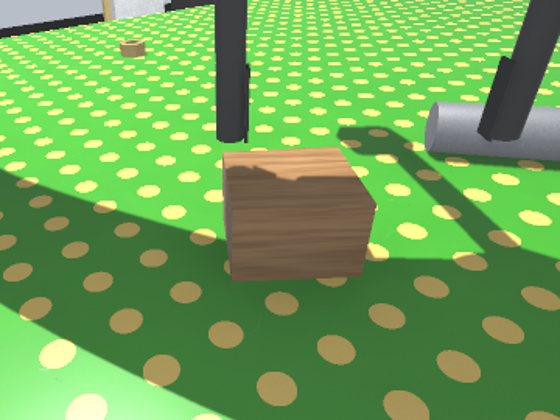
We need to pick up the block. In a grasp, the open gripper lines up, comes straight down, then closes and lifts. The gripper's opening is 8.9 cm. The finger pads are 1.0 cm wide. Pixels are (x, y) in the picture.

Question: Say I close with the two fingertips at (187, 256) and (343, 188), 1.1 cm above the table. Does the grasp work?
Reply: Yes.
